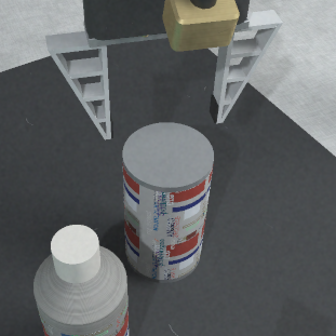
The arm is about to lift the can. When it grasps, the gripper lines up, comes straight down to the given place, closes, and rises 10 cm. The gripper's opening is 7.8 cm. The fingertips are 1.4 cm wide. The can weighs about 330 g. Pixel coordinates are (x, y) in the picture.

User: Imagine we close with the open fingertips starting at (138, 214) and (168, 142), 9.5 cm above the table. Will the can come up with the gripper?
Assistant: Yes.
